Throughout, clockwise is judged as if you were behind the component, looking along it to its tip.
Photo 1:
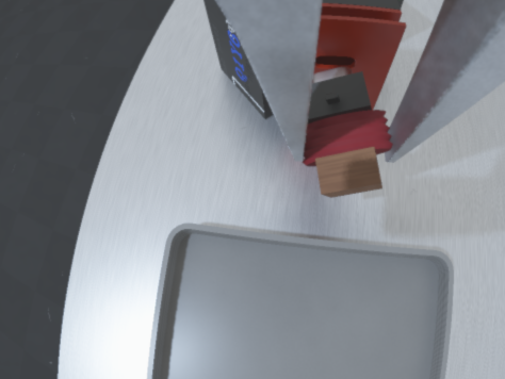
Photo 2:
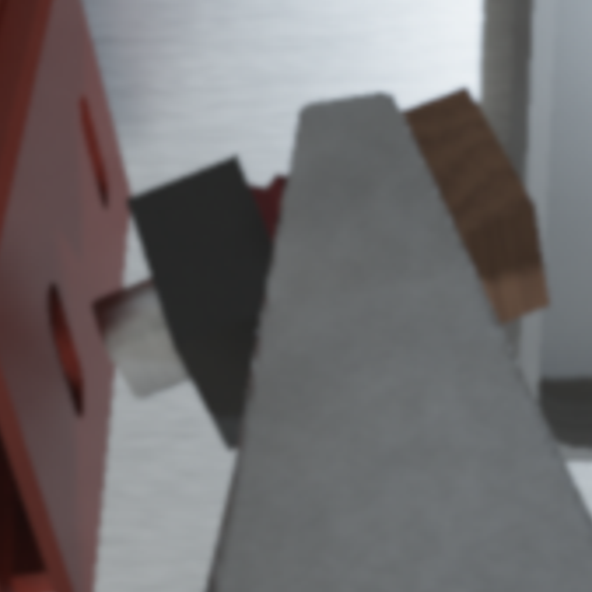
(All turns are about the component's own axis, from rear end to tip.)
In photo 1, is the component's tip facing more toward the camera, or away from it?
Away
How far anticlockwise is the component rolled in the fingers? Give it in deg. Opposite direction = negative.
19
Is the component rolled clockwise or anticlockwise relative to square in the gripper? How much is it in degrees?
Anticlockwise, 19°
